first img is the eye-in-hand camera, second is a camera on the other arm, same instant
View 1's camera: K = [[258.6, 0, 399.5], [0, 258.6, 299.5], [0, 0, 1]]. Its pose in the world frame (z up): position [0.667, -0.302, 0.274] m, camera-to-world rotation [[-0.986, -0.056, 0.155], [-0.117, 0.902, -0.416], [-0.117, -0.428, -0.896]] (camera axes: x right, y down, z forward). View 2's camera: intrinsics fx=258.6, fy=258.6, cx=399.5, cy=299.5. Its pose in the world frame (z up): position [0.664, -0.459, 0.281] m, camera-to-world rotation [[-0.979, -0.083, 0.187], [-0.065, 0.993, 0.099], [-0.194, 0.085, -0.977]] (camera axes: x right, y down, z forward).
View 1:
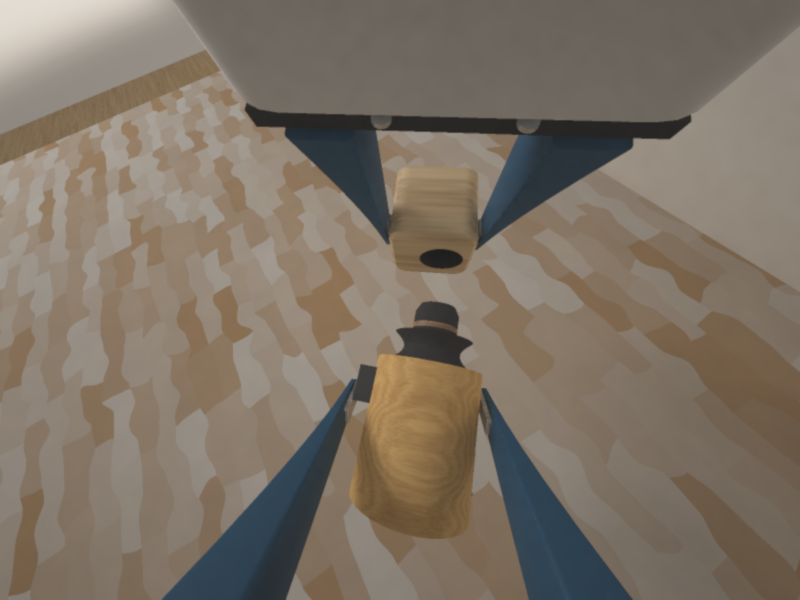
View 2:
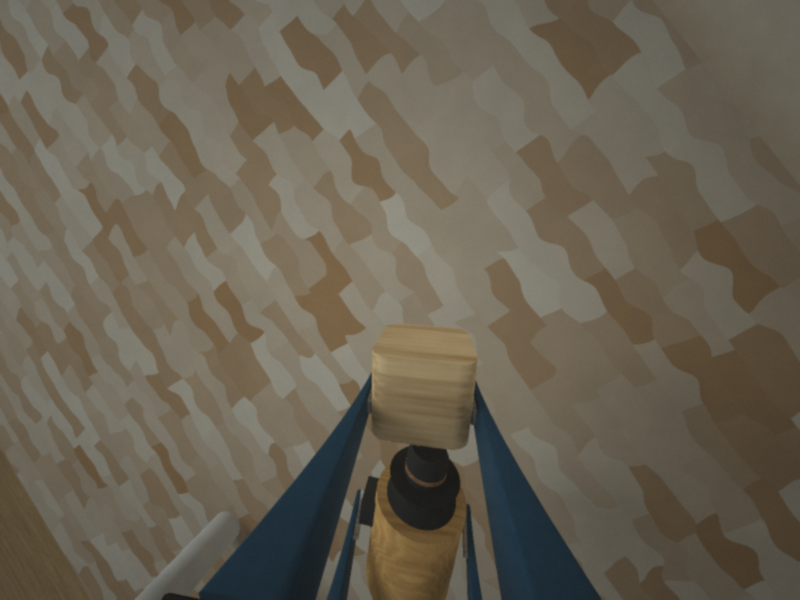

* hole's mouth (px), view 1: [440, 259]
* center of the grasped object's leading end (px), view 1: [438, 307]
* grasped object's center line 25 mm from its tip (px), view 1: [431, 351]
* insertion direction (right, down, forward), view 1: [0.10, -0.95, 0.30]
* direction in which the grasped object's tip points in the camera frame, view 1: [0.19, -0.94, 0.29]
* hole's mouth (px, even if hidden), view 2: [431, 413]
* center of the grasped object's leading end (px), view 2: [429, 447]
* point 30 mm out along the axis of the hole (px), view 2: [428, 461]
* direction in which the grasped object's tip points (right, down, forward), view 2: [0.13, -0.96, -0.23]
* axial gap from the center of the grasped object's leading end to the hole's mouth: 26.7 mm
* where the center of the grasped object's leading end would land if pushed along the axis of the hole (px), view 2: [432, 406]
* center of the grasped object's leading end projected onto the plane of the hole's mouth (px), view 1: [440, 264]
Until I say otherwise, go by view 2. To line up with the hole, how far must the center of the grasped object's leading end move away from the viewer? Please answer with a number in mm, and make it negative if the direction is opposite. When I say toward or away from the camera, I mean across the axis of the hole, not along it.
-6.1
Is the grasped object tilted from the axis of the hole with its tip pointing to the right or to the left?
right
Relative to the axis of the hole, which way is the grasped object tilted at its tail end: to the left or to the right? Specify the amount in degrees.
left, 5.2°
